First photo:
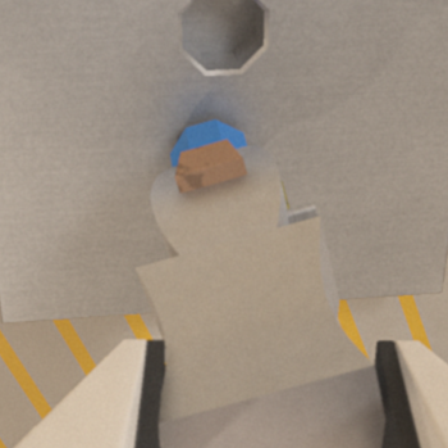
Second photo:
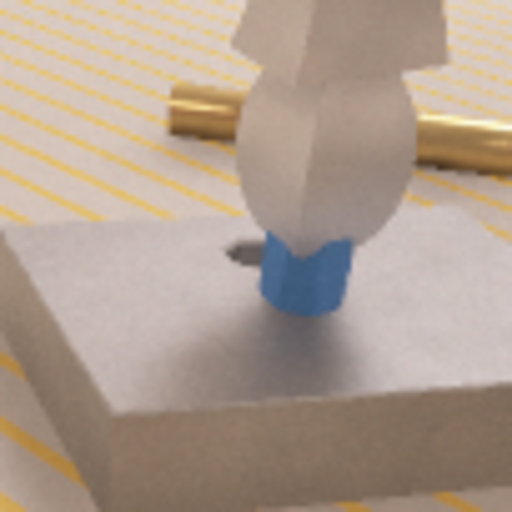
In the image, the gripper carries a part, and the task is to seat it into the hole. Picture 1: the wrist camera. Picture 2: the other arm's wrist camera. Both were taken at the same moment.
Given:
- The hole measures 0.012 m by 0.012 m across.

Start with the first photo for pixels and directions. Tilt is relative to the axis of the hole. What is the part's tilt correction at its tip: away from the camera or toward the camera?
The tip needs 6° away from the camera.

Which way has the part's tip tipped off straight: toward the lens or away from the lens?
Toward the lens, by 6°.

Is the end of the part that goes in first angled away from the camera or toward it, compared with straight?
toward

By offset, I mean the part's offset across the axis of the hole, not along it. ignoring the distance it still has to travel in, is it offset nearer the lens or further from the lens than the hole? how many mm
further from the lens, 17 mm

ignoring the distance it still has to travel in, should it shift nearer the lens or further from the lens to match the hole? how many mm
nearer the lens, 17 mm

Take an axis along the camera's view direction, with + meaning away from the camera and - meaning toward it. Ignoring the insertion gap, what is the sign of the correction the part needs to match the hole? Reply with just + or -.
-

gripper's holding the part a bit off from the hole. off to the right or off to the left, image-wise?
to the left

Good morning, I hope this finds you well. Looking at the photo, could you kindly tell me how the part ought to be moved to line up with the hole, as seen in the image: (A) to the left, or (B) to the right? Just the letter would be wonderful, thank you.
B

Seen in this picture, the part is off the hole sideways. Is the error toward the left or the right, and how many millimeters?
Toward the left, 8 mm

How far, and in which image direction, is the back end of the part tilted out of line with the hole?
2° to the left

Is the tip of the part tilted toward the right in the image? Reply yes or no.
yes
